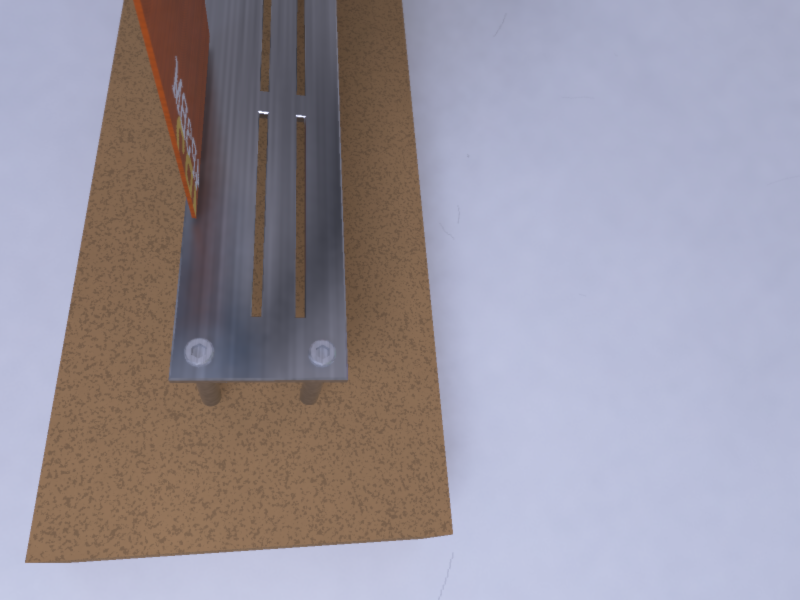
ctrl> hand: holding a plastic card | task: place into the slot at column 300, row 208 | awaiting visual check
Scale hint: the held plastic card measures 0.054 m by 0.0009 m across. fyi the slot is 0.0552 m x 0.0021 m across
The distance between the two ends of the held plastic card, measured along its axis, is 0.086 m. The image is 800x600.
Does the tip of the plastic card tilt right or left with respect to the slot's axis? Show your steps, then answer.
Tip at (201,120)
30 mm back along its center line: (182,16)
If it were straight, that would be at (188,15)
The difference has a component of 6.5 px left
At about 5.54 px/mm, that's 6.5 / 5.54 = 1.2 mm
Its top leans asin(1.2 / 30) = 2° that way, so its tip points right
So: Right

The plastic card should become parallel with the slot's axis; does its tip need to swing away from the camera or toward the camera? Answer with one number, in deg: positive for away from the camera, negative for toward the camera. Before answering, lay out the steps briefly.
If it were straight, the plastic card would be seen about 40° from end-on
It's seen about 40° from end-on
Its top leans 40 - 40 = 0°
So: 0

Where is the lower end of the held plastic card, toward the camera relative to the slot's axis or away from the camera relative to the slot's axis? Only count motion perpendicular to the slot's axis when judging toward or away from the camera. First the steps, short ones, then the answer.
Tip at (201,120), slot at (300,208)
Gap along the axis ≈ 1.6 mm
Pushed straight in, it lands at (202,125)
Its miss has a component of 79.3 px away from the camera
Scale that way ≈ 3.46 px/mm
Offset = 79.3 / 3.46 = 22.9 mm
So: Away
